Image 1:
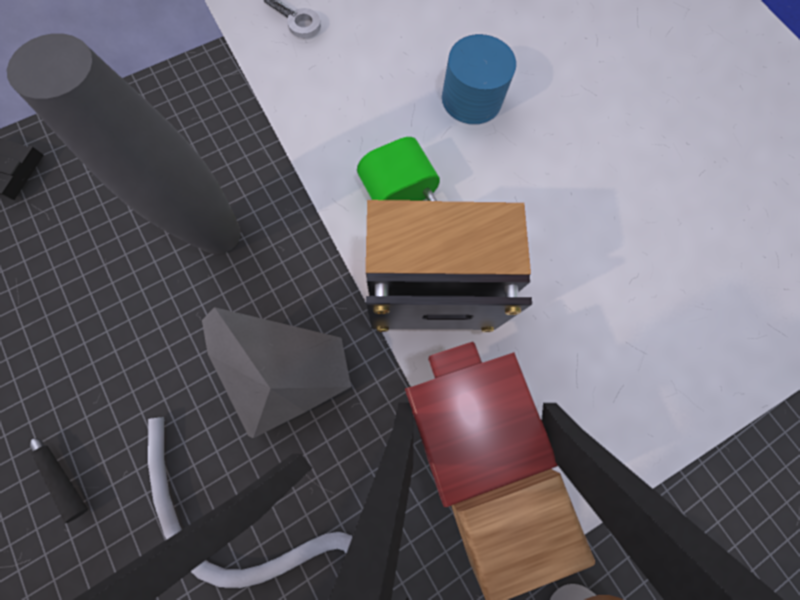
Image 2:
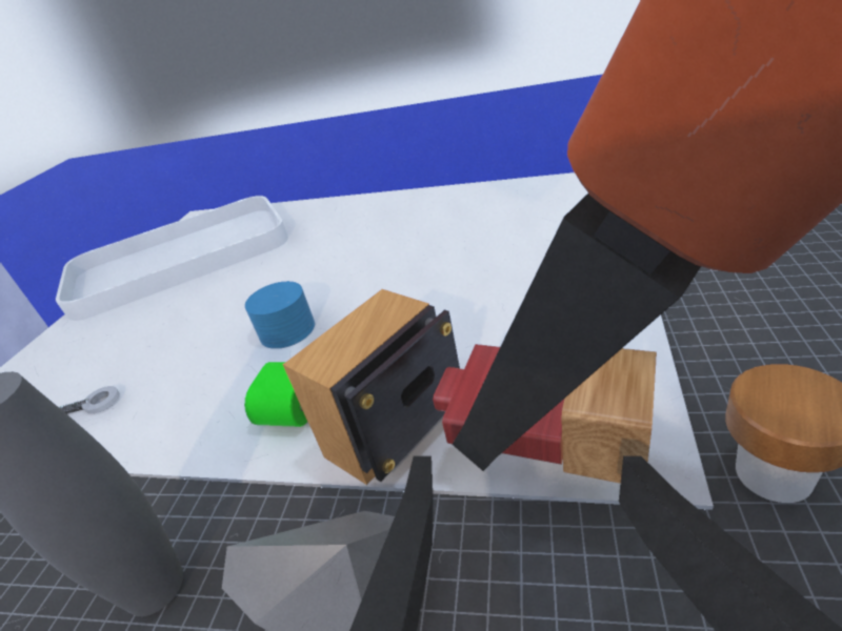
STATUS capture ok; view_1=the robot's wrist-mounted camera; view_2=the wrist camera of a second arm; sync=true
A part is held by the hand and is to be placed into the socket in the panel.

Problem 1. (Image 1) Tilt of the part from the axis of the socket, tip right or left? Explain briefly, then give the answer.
Tip at [450, 349]
50 mm back along its center line: [498, 481]
If it were straight, that would be at [455, 490]
The difference has a component of 43.4 px right
At about 2.85 px/mm, that's 43.4 / 2.85 = 15.2 mm
Its tail end leans asin(15.2 / 50) = 18° that way, so its tip points left
Answer: left

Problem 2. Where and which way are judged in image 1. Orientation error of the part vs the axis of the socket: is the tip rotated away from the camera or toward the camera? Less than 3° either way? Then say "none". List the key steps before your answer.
If it were straight, the part would be seen about 82° from end-on
It's seen about 86° from end-on
Its tail end leans 86 - 82 = 4° away from the camera, so its tip points toward the camera
Answer: toward

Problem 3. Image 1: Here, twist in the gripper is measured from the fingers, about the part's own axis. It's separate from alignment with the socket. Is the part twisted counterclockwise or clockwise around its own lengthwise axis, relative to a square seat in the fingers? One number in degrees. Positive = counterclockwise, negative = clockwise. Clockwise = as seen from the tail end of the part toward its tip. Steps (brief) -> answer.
Across its tip, its midline runs from [428, 356] to [472, 342]
Square in the fingers, that would run from [428, 356] to [472, 342]
So it's rolled about 0°
Answer: 0

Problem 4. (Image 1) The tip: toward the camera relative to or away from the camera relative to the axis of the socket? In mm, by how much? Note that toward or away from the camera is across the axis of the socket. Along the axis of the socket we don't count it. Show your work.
Image 1: tip at [450, 349], socket at [447, 317]
Image 2: tip at [441, 387], socket at [418, 386]
Let g be the gap along the axis, d the offset away from image 1's camera, and s the offset to the right in image 1
s ≈ 0.7 mm
In image 1 it looks 12.4 mm out along the axis: 0.98 g + 0.21 d = 12.4
In image 2 it looks -3.1 mm across the axis (down is positive): 0.45 d - 0.89 s = -3.1
Solving: g = 13.8 mm, d = -5.5 mm
Answer: toward, 5.5 mm

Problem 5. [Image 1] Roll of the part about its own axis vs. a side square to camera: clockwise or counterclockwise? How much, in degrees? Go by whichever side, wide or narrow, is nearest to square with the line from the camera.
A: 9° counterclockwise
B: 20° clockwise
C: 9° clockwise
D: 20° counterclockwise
C
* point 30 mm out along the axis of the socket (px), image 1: [450, 392]
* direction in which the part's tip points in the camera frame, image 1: [-0.31, -0.92, 0.22]
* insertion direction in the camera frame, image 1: [0.00, -0.97, 0.26]
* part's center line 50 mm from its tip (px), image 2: [570, 406]
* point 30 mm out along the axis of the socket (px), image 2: [476, 412]
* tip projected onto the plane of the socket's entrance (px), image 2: [415, 376]
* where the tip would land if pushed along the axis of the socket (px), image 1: [449, 314]

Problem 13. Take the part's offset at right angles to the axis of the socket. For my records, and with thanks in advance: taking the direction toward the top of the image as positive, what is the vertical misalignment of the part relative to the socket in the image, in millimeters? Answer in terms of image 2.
+3.2 mm
